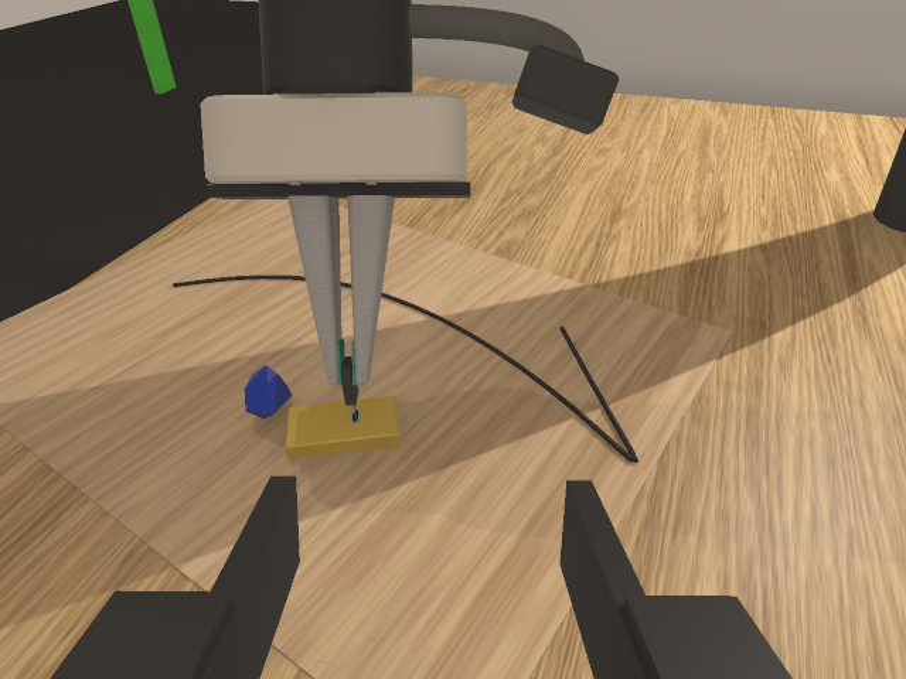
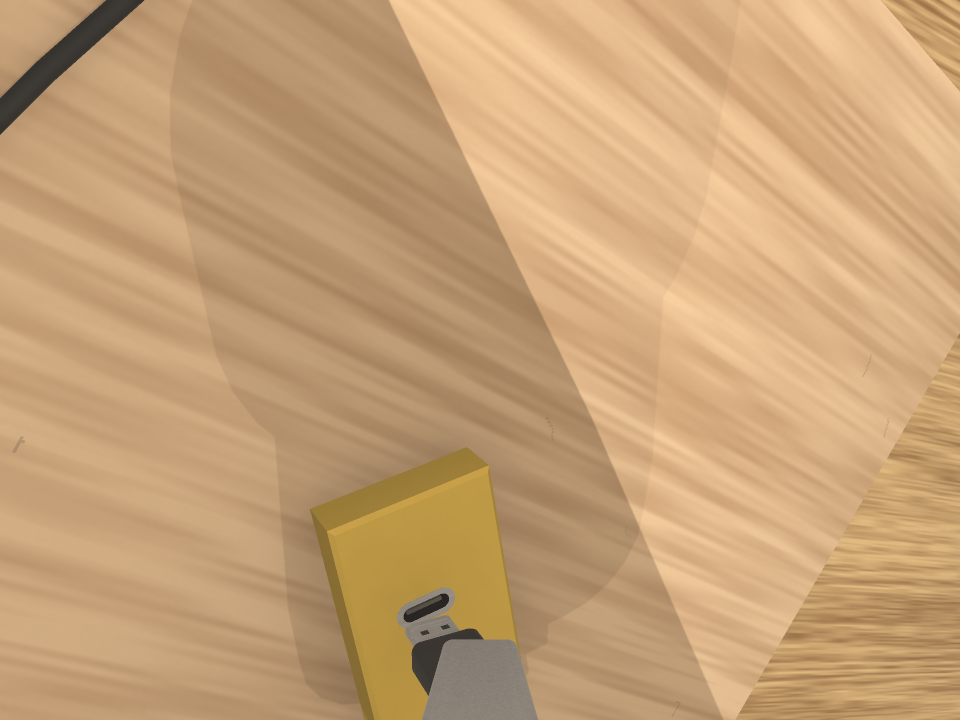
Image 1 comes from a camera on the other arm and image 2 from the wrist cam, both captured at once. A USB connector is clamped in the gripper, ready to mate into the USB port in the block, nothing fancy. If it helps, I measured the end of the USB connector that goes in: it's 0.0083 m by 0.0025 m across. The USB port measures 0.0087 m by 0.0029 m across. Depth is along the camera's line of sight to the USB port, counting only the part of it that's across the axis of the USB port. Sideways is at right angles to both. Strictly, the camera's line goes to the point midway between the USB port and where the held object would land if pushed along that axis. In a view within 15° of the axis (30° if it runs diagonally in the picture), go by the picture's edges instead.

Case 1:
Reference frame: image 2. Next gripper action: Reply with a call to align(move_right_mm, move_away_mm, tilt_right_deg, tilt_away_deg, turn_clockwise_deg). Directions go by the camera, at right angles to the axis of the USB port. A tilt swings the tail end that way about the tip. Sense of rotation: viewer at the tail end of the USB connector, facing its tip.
align(1.7, 0.1, 3, 1, -9)
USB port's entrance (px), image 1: (355, 416)
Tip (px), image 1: (353, 408)
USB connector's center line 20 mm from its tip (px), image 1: (349, 378)
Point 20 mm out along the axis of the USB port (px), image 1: (350, 387)
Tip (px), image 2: (427, 625)
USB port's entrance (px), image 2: (426, 607)
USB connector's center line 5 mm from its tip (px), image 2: (439, 641)
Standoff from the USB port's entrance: 3.7 mm
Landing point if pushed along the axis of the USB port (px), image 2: (418, 613)
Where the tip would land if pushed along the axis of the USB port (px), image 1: (354, 414)
